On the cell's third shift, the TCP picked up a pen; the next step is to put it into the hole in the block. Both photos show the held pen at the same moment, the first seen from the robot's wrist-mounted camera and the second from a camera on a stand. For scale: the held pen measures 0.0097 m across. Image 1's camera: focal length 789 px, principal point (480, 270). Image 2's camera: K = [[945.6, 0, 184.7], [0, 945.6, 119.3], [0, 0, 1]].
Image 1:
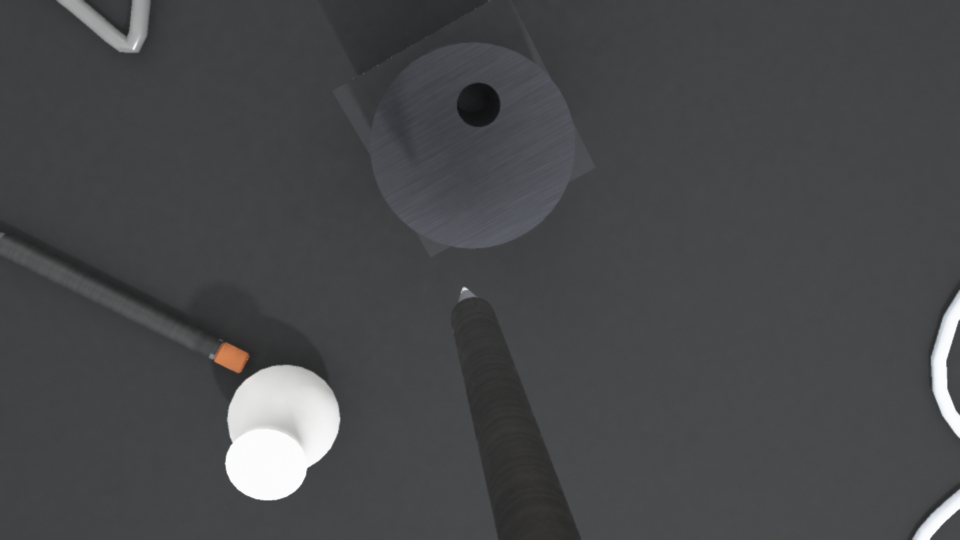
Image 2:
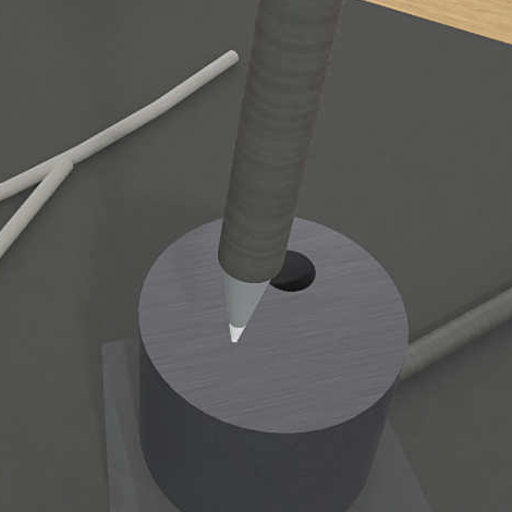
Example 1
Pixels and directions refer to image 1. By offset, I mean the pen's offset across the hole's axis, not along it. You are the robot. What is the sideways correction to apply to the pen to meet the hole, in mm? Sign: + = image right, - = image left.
+5.0 mm
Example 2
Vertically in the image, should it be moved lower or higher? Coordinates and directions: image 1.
Higher
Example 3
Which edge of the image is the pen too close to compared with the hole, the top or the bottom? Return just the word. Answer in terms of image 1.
bottom
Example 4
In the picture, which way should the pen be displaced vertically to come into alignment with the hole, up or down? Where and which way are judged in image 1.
Up
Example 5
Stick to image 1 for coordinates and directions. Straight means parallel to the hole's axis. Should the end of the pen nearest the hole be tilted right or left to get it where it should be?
right
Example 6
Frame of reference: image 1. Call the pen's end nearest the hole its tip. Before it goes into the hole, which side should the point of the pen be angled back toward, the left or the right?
It should be angled back toward the right.
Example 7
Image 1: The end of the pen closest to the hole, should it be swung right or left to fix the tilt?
It should be swung right.
